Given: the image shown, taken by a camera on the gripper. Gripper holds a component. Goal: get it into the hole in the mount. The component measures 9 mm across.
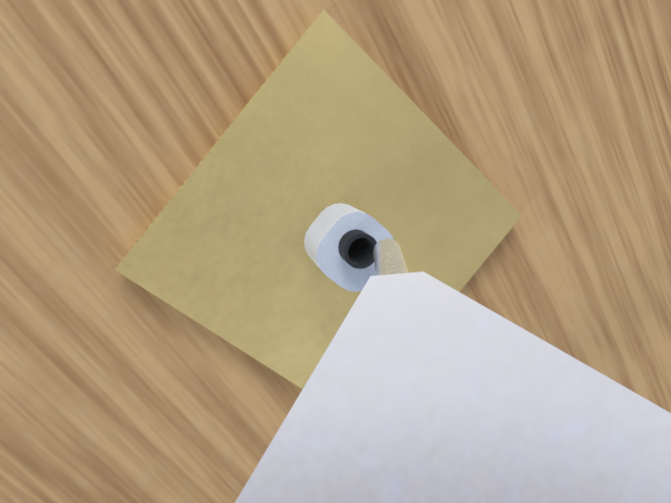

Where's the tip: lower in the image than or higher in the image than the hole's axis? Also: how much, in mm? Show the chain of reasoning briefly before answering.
Tip at [387, 251], hole at [361, 251]
Gap along the axis ≈ 21.6 mm
Pushed straight in, it lands at [365, 238]
Its miss has a component of 13.1 px toward the top of the picture
Scale that way ≈ 2.62 px/mm
Offset = 13.1 / 2.62 = 5.0 mm
Answer: 5.0 mm higher
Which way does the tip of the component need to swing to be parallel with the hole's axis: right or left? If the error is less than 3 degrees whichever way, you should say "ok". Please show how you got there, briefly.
Tip at [387, 251]
20 mm back along its center line: [390, 270]
If it were straight, that would be at [412, 268]
The difference has a component of 20.2 px left
At about 3.25 px/mm, that's 20.2 / 3.25 = 6.2 mm
Its back end leans asin(6.2 / 20) = 18° that way, so its tip points right
Answer: left
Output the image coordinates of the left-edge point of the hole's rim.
[348, 252]
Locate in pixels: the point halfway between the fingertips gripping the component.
[399, 311]
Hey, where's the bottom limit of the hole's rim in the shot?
[361, 264]
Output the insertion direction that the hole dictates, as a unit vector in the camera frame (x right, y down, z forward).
[-0.26, -0.23, 0.94]
